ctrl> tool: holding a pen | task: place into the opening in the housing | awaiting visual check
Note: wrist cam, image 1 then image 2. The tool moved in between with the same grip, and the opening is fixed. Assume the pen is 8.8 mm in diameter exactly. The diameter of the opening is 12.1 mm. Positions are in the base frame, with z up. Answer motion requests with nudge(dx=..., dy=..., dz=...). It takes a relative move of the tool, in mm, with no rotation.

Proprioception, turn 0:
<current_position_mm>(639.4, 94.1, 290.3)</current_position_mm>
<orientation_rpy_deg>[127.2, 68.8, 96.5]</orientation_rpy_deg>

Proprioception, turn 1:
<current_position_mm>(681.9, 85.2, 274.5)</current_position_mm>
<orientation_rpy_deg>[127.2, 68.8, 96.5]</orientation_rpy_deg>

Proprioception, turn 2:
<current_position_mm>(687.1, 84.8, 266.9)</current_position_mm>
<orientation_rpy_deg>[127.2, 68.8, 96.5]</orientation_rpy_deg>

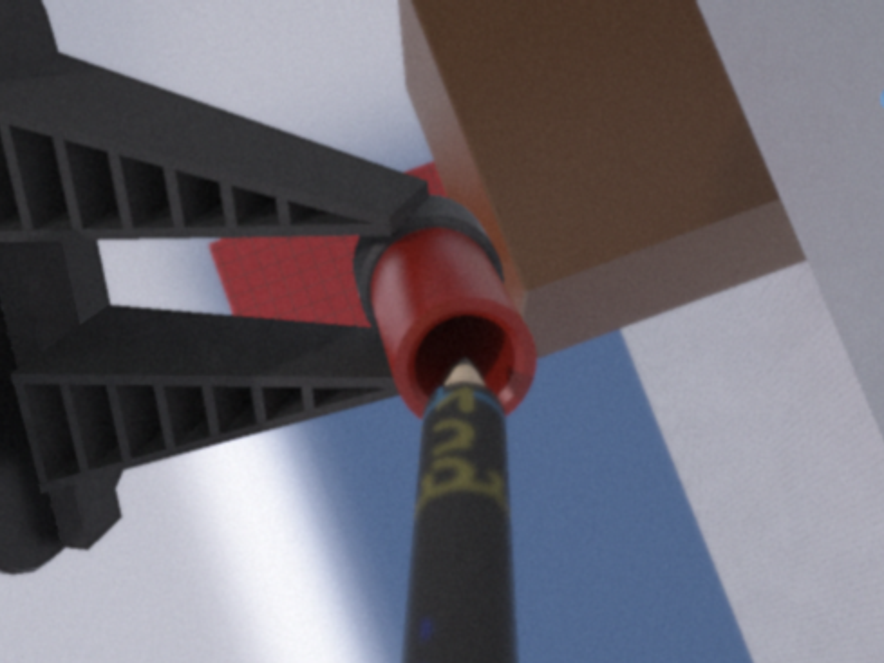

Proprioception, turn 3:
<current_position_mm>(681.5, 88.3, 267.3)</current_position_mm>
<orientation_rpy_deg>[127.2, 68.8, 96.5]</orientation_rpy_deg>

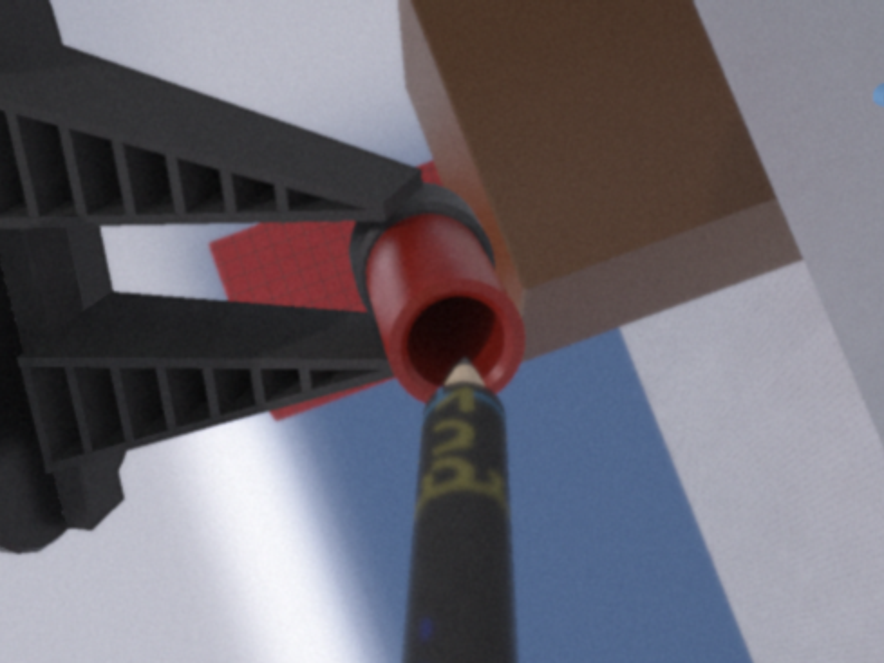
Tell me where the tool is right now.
(681.5, 88.3, 267.3)
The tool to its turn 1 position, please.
nudge(dx=0.4, dy=-3.1, dz=7.2)
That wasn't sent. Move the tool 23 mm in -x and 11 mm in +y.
nudge(dx=-23.0, dy=11.0, dz=0.0)
